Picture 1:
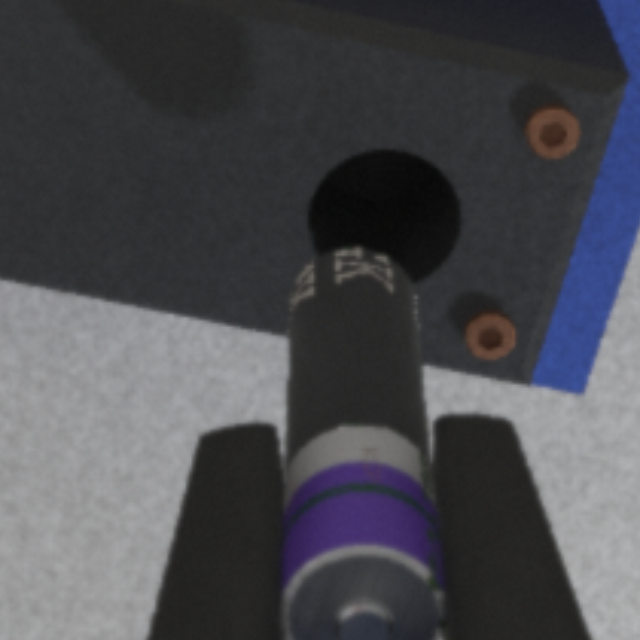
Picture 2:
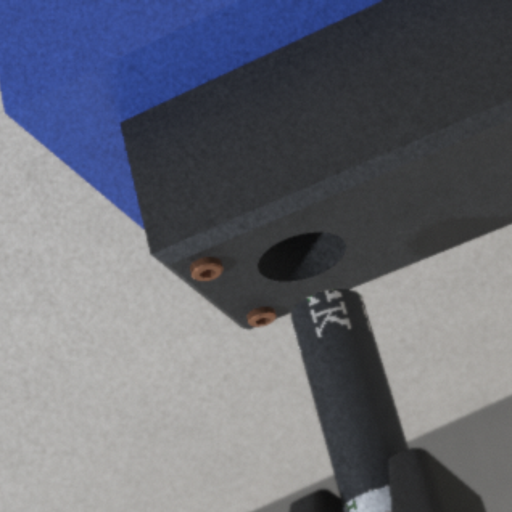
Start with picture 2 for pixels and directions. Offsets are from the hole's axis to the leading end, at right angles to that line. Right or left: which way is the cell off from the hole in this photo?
It's off to the right.
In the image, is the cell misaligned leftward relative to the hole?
No
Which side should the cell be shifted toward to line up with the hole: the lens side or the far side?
the far side
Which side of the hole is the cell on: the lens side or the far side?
the lens side
